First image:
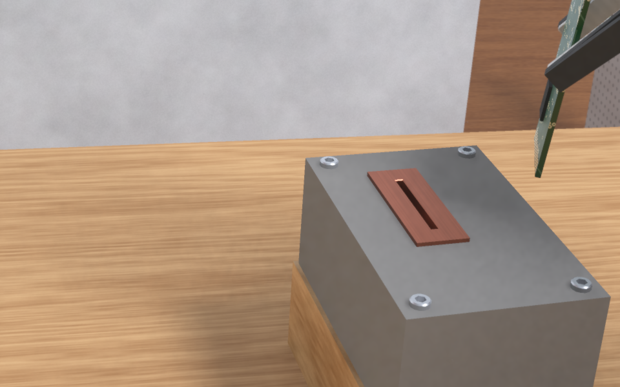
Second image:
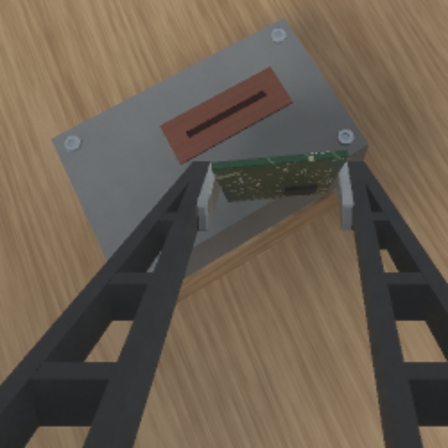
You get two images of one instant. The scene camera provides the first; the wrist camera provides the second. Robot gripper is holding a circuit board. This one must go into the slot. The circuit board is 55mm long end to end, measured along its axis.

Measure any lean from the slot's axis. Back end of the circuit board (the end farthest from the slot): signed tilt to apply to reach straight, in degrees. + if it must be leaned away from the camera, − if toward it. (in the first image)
-3°
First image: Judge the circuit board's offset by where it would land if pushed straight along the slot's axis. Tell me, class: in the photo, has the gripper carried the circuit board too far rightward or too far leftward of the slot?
It has carried it too far rightward.
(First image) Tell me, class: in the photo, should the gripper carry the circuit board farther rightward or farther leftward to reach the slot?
It should carry it farther leftward.
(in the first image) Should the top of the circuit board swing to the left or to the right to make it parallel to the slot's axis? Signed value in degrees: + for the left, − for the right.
6
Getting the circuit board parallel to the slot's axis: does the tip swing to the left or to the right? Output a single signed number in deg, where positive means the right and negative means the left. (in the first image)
6
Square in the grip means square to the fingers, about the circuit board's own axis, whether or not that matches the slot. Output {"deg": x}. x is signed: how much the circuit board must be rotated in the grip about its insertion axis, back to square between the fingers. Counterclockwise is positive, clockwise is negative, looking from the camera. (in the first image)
{"deg": -6}
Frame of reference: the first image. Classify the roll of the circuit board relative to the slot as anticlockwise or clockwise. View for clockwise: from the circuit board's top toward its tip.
clockwise
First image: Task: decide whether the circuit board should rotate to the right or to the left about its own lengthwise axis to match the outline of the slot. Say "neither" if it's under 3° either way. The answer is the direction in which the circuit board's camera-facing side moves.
right
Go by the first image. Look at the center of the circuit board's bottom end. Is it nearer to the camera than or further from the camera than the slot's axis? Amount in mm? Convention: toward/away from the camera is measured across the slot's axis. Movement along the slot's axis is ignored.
further, 14.5 mm
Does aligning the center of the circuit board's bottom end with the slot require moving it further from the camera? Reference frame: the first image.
no
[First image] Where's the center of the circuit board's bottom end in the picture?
(537, 157)
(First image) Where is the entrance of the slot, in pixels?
(416, 203)
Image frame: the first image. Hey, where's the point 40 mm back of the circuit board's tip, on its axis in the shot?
(574, 21)
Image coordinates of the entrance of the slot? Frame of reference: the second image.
(226, 113)
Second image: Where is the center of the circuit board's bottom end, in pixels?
(276, 195)
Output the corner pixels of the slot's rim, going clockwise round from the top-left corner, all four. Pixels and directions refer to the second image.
(186, 132), (263, 90), (266, 95), (189, 137)
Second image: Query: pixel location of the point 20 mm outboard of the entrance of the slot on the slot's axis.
(219, 89)
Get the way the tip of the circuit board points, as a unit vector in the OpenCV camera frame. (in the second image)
[-0.05, 0.30, 0.95]
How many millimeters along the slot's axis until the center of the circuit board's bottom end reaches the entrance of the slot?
11.6 mm
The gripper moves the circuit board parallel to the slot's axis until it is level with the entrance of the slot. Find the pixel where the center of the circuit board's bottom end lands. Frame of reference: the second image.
(278, 204)
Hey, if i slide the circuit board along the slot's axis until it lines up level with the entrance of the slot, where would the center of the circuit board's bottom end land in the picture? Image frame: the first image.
(531, 194)
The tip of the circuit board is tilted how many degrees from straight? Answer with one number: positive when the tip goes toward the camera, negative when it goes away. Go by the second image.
-6°
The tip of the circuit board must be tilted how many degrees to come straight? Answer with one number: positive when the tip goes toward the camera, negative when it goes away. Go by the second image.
+6°
